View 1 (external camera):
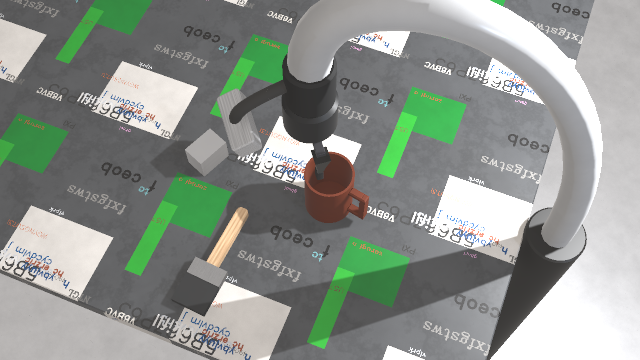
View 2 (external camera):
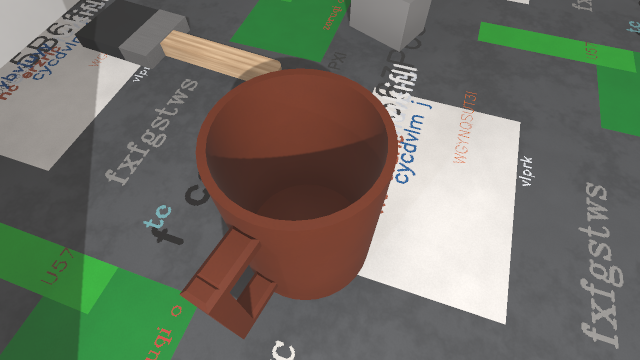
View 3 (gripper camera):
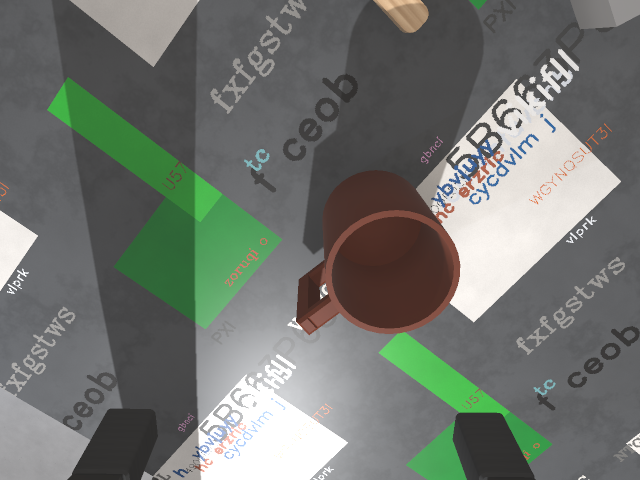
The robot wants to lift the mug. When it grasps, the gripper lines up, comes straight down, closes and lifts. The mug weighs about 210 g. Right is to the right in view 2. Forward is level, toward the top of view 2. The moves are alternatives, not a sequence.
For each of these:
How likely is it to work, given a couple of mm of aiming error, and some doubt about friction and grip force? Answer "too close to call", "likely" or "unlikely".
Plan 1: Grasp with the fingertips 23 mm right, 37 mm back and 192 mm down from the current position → likely
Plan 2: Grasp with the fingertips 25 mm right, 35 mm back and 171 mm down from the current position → too close to call
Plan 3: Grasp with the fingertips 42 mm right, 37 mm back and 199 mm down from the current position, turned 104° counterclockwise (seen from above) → unlikely
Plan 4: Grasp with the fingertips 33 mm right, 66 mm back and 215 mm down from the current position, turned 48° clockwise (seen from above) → likely
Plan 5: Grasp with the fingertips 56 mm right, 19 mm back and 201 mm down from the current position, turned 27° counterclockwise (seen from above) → unlikely
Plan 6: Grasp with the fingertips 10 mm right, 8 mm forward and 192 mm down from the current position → unlikely
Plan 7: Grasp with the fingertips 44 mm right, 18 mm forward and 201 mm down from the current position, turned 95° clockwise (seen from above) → likely
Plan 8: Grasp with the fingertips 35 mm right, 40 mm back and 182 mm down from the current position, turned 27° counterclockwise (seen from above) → likely
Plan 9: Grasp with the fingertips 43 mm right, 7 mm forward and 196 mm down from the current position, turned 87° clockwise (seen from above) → likely
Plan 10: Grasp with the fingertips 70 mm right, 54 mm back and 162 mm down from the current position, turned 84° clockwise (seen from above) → unlikely
